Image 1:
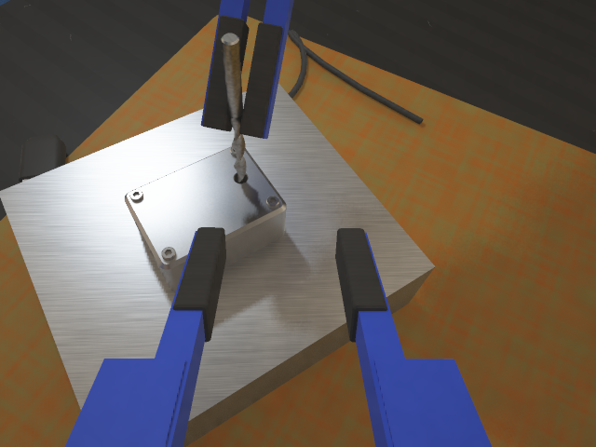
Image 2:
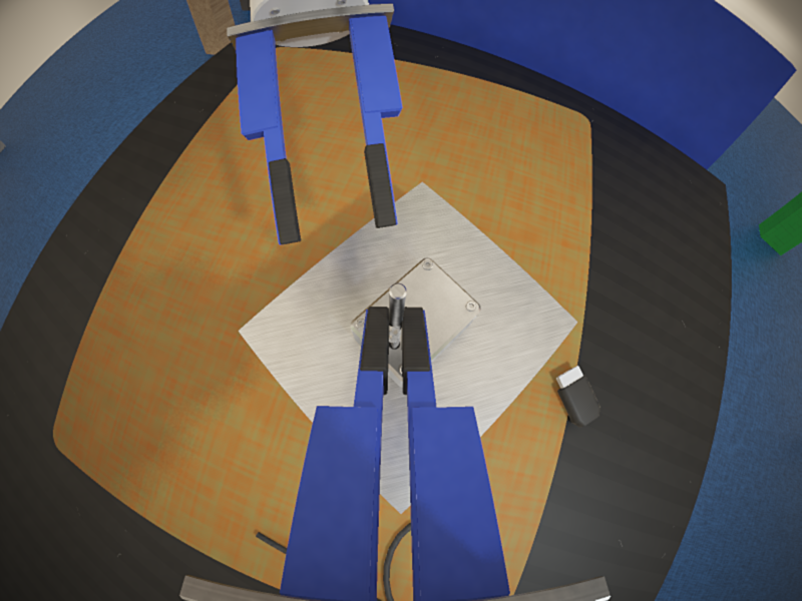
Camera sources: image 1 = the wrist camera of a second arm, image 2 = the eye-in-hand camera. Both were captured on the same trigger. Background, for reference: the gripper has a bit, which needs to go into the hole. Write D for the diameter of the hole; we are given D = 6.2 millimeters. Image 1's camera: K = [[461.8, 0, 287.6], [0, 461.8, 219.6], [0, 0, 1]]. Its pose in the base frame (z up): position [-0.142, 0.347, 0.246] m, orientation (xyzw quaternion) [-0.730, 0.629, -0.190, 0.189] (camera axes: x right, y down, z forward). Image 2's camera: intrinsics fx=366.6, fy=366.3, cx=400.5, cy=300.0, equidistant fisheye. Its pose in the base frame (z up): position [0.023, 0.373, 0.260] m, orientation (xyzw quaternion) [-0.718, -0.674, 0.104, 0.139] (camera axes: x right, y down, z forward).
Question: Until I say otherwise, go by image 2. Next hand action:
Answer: It's lined up and straight, so guide it straight in.
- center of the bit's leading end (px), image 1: (240, 177)
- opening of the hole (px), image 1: (240, 177)
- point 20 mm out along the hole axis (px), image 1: (238, 149)
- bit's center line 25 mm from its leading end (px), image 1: (238, 141)
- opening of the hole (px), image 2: (394, 343)
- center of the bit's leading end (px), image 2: (393, 343)
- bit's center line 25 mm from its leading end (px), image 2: (394, 330)
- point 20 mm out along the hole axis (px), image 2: (394, 333)
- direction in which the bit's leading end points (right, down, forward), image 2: [-0.04, 0.34, 0.94]
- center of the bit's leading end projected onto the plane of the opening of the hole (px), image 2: (393, 343)
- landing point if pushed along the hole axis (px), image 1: (240, 177)
